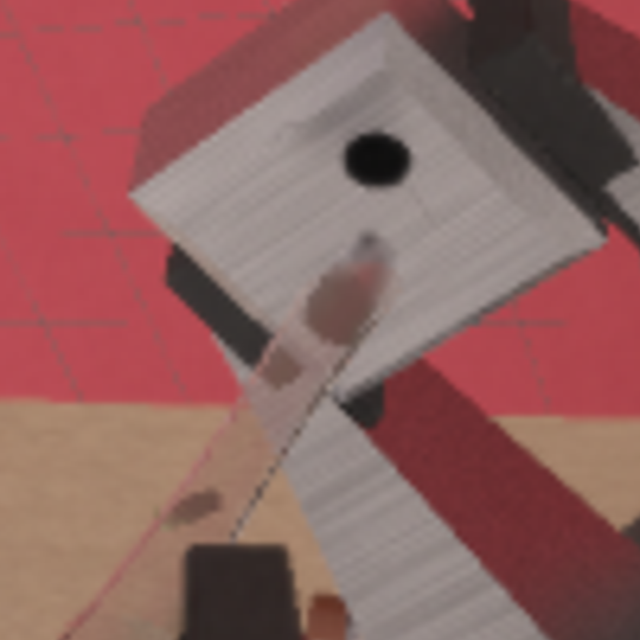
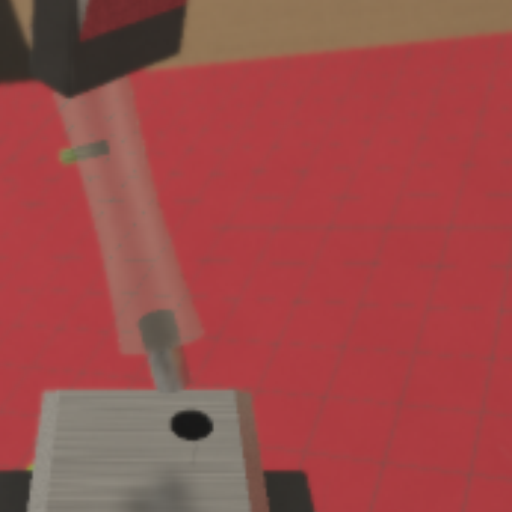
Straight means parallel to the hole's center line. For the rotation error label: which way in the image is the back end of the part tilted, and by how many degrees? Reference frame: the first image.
Left, 20°
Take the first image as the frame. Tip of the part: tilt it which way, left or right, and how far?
20° to the left
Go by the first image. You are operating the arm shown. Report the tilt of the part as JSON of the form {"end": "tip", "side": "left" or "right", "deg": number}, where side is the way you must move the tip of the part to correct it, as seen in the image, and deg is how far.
{"end": "tip", "side": "left", "deg": 20}
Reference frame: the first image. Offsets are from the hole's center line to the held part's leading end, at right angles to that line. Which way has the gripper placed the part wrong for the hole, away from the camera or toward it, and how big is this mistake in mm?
Away from the camera, 3.1 mm.
